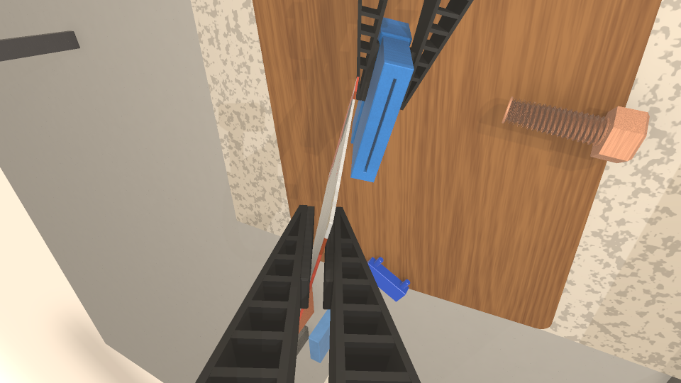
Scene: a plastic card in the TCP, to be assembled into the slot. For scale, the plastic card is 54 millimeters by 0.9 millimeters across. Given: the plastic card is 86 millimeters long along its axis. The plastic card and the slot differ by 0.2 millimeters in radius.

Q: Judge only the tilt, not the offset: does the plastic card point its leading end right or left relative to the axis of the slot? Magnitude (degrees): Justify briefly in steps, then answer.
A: Leading end at (342, 130)
50 mm back along its center line: (328, 201)
If it were straight, that would be at (333, 202)
The difference has a component of 5.2 px left
At about 2.74 px/mm, that's 5.2 / 2.74 = 1.9 mm
Its rear end leans asin(1.9 / 50) = 2° that way, so its leading end points right
So: right, 2 deg
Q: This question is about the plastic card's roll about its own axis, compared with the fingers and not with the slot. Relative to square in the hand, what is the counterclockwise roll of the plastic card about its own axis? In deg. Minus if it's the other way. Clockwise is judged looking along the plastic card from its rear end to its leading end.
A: -9
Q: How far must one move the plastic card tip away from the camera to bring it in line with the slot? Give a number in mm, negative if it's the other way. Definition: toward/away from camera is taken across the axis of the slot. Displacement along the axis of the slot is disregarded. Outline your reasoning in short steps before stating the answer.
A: Leading end at (342, 130), slot at (378, 130)
Gap along the axis ≈ 8.3 mm
Pushed straight in, it lands at (343, 121)
Its miss has a component of 7.8 px closer to the camera
Scale that way ≈ 1.78 px/mm
Offset = 7.8 / 1.78 = 4.4 mm
So: 4.4
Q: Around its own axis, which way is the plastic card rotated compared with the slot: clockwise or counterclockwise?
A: clockwise
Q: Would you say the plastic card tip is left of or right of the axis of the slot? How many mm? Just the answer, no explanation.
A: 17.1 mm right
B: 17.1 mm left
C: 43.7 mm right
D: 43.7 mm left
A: B
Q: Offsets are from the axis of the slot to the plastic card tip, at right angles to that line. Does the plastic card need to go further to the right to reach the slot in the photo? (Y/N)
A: Y
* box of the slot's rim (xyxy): [364, 80, 395, 171]
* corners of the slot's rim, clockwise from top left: (392, 80), (395, 81), (366, 171), (364, 170)
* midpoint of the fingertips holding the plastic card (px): (320, 221)
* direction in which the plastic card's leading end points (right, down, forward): [0.11, -0.65, 0.75]
